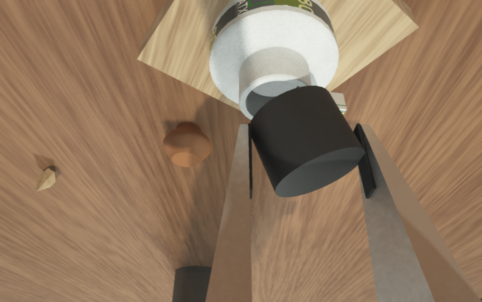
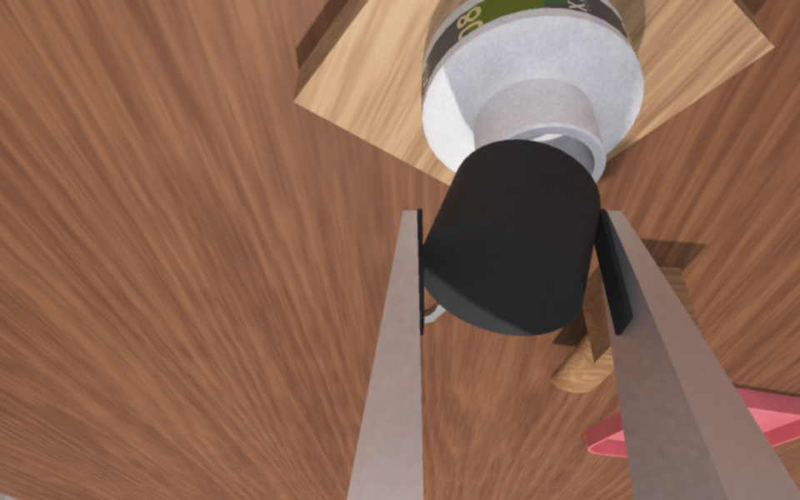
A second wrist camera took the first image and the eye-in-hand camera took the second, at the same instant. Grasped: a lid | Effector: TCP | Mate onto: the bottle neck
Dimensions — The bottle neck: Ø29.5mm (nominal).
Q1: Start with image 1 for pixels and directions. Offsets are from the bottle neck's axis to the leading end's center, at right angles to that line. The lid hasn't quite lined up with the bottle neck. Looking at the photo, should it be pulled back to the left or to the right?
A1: It should be pulled back to the left.
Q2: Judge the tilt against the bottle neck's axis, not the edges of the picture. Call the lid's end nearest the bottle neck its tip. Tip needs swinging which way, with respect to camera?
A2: Away from the camera.
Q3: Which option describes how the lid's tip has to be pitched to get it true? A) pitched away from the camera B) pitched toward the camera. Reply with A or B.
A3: A
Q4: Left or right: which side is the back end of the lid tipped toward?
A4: Right
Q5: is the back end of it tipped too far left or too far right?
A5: right
